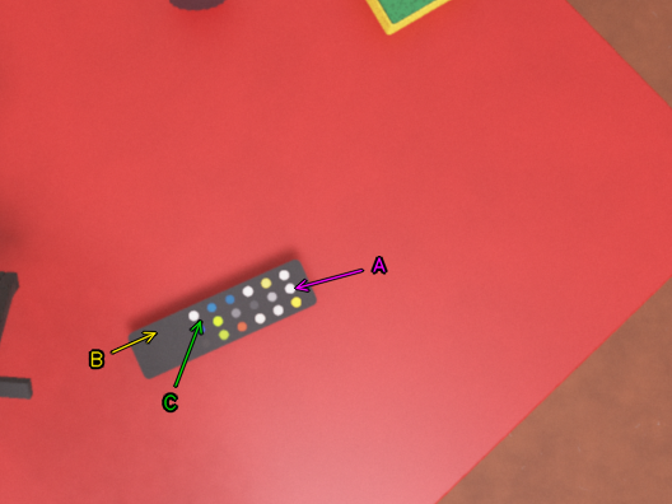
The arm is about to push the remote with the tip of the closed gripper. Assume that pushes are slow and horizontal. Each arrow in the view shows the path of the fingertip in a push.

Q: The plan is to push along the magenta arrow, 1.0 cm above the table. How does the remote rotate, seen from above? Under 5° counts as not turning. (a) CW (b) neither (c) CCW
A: b
